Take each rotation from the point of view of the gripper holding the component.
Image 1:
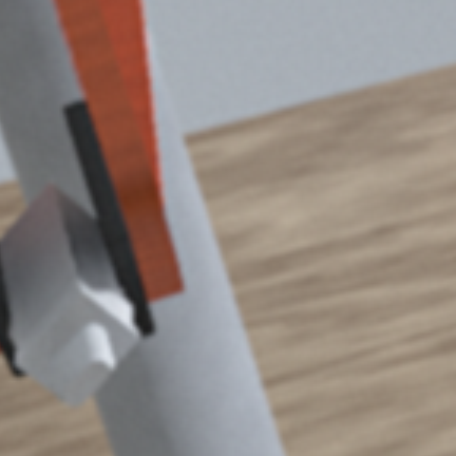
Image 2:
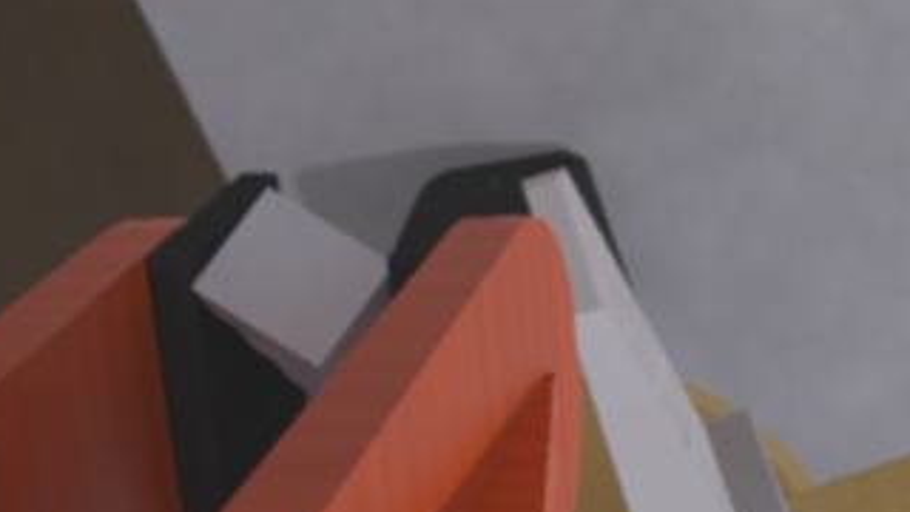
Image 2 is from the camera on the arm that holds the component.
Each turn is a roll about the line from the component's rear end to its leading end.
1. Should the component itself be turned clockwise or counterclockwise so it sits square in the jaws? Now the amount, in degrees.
31° counterclockwise
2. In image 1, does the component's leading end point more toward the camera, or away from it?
toward
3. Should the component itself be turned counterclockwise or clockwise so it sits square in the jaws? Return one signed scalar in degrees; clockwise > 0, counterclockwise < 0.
-31
